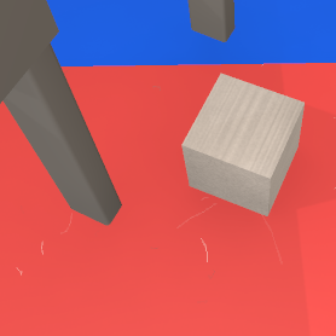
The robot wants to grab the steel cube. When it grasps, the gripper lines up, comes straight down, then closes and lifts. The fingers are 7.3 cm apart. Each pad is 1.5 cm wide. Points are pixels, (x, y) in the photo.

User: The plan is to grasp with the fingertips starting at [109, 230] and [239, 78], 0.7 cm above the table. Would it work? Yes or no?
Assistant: No
